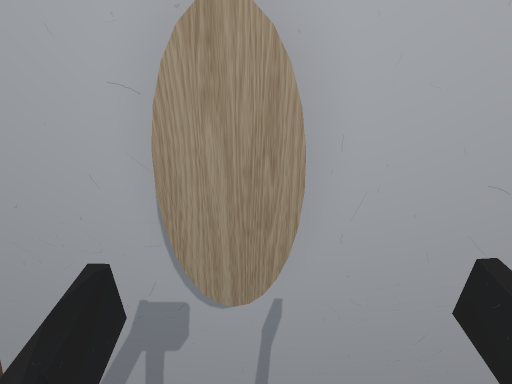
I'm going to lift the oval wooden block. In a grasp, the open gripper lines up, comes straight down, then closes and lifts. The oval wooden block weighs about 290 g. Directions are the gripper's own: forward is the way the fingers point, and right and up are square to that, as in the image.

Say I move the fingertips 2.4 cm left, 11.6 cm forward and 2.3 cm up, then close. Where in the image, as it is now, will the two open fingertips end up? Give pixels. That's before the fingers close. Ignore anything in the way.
(144, 106) and (313, 104)

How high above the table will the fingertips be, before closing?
1.3 cm

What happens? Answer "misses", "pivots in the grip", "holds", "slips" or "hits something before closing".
holds
